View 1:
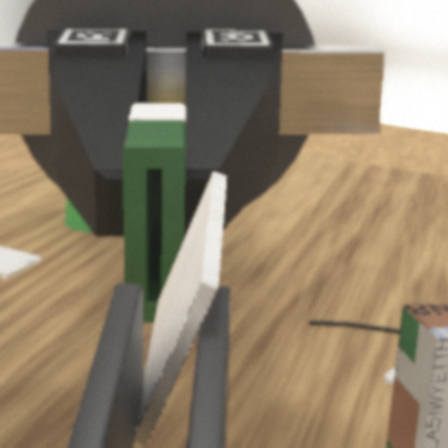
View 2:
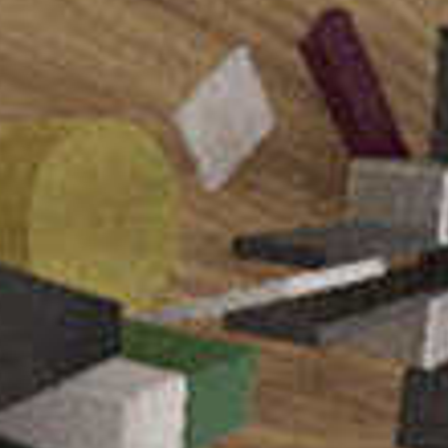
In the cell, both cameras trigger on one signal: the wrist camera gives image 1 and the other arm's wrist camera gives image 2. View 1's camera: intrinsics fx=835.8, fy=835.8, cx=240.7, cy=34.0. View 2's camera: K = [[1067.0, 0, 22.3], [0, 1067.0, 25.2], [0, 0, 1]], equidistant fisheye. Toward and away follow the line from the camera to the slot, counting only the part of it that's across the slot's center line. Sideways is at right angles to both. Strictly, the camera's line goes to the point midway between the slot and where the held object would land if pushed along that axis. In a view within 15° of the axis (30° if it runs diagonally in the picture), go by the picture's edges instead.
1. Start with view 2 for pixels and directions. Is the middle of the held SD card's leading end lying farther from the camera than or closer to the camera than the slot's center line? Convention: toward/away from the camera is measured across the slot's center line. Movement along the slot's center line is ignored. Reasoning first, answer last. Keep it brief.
View 2: leading end at (206, 306), slot at (143, 360)
View 1: leading end at (191, 238), slot at (154, 237)
Let g be the gap along the axis, d the offset away from view 2's camera, and s the offset downward in view 2
s ≈ -3.9 mm
In view 2 it looks 10.0 mm out along the axis: 0.62 g - 0.79 d - 0.02 s = 10.0
In view 1 it looks -0.1 mm out along the axis: 0.45 g + 0.82 d - 0.34 s = -0.1
Solving: g = 8.1 mm, d = -6.2 mm
Answer: Closer
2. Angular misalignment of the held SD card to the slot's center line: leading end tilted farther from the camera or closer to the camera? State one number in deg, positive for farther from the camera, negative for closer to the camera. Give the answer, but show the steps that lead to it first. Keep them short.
Leading end at (206, 306)
30 mm back along its center line: (306, 284)
If it were straight, that would be at (311, 270)
The difference has a component of 9.3 px farther from the camera
At about 5.8 px/mm, that's 9.3 / 5.8 = 1.6 mm
Its rear end leans asin(1.6 / 30) = 3° that way, so its leading end points closer to the camera
Answer: -3
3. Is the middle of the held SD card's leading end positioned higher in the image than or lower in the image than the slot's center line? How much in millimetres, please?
Higher, 3.9 mm
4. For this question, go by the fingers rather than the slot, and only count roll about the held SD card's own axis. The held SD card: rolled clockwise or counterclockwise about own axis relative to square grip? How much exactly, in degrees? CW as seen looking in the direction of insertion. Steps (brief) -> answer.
Across its leading end, its midline runs from (205, 298) to (208, 314)
Square in the fingers, that would run from (207, 298) to (205, 314)
So it's rolled about 21° clockwise
Answer: Clockwise, 21 degrees
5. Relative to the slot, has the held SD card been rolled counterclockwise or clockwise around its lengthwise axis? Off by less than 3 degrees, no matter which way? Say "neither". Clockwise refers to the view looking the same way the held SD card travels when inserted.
Clockwise
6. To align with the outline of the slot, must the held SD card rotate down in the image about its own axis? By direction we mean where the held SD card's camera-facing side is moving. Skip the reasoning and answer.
Yes
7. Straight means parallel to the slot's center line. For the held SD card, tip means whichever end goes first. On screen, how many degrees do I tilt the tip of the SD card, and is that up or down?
3°, down
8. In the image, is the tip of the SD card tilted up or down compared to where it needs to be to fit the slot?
up
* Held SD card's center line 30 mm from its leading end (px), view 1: (174, 356)
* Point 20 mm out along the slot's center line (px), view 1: (148, 301)
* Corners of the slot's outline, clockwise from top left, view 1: (146, 169), (161, 169), (161, 302), (146, 302)
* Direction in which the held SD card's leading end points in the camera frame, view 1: [0.01, -0.25, 0.97]
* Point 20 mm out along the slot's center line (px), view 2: (225, 329)
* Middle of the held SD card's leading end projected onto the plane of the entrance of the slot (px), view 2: (171, 318)
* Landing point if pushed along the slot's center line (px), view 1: (191, 216)
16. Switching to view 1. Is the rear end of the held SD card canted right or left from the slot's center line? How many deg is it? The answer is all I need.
Left, 4 degrees
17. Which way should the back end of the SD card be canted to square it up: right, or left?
It should be canted right.
